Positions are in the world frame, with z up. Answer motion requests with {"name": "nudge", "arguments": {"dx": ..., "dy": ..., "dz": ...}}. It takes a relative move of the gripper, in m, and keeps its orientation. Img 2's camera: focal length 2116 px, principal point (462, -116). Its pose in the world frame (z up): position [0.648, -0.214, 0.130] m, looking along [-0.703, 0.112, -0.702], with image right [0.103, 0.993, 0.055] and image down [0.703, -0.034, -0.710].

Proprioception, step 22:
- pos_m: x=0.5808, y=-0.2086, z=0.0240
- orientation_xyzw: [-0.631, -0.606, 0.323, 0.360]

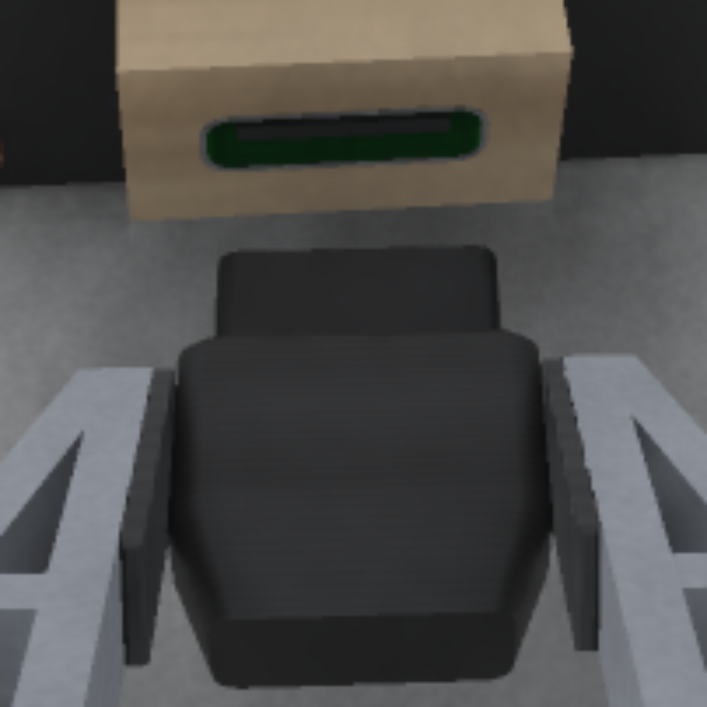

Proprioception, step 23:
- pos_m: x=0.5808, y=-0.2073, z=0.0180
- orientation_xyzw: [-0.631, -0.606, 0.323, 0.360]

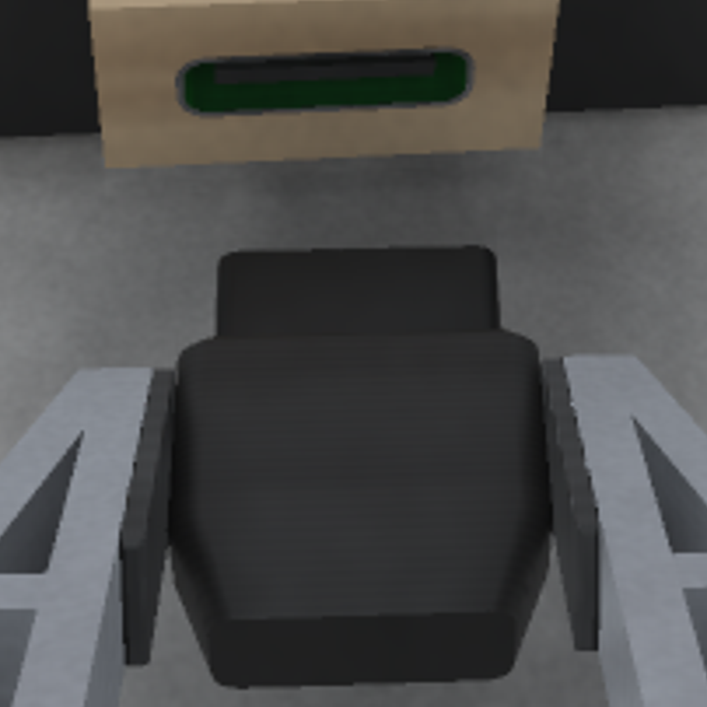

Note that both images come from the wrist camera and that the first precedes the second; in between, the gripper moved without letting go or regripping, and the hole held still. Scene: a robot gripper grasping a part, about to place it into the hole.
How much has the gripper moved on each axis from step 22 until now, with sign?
x=0.0000, y=0.0013, z=-0.0060
